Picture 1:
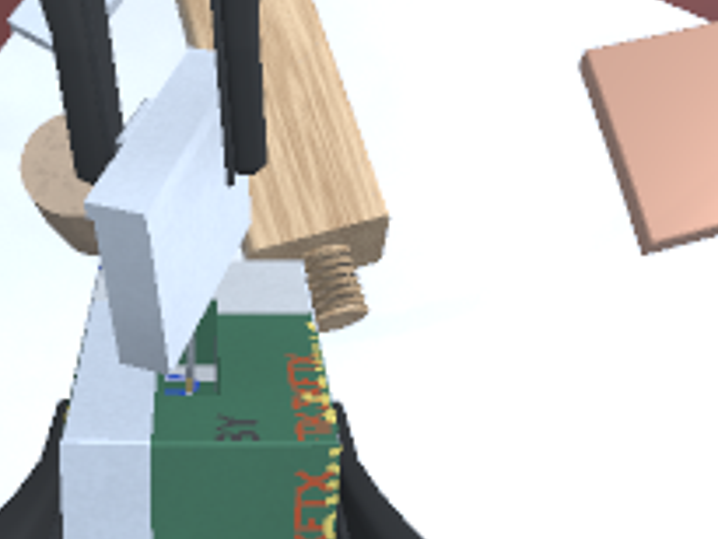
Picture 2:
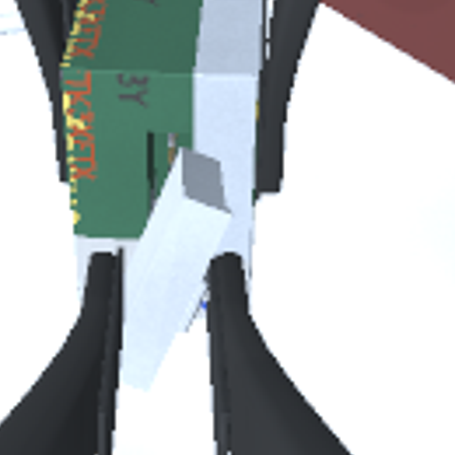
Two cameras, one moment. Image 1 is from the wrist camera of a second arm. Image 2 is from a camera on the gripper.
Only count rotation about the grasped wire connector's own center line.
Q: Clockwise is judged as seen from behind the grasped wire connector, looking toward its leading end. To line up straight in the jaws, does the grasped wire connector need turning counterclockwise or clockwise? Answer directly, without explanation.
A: Counterclockwise
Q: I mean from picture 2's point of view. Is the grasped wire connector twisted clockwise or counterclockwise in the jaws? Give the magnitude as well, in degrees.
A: Clockwise, 22°
